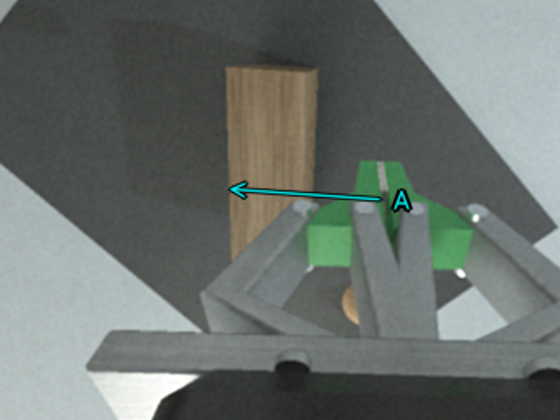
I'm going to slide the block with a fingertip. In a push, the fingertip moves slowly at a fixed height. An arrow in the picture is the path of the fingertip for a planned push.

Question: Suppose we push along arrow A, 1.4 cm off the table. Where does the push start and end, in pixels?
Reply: From (379, 199) to (231, 189)

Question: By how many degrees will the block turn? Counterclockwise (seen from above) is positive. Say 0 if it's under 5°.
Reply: -61
